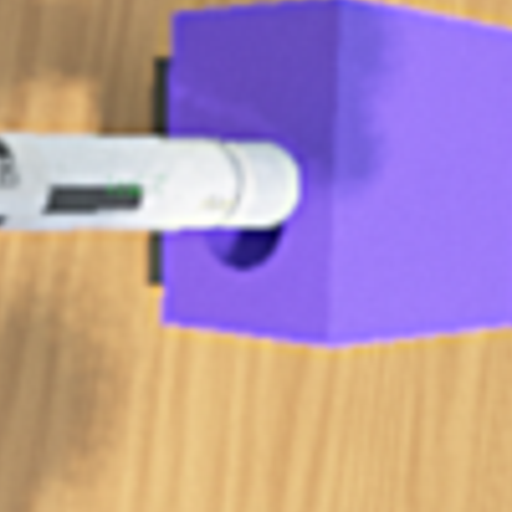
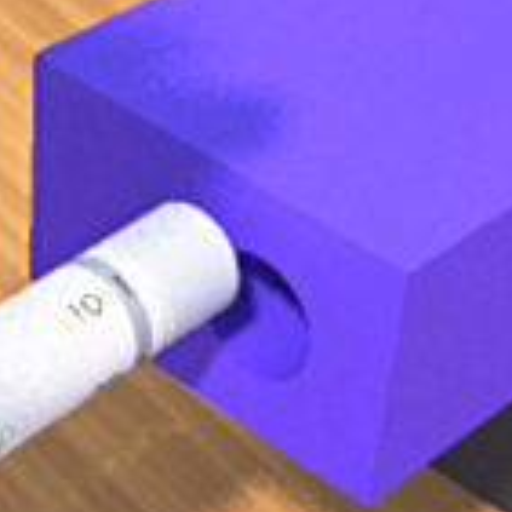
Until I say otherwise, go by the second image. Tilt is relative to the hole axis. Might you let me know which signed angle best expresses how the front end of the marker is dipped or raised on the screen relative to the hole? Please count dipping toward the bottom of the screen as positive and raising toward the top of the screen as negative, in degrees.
-2°

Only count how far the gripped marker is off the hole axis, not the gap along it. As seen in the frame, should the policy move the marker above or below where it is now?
Below

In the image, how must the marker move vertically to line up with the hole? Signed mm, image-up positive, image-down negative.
-8 mm

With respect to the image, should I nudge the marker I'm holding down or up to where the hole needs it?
down
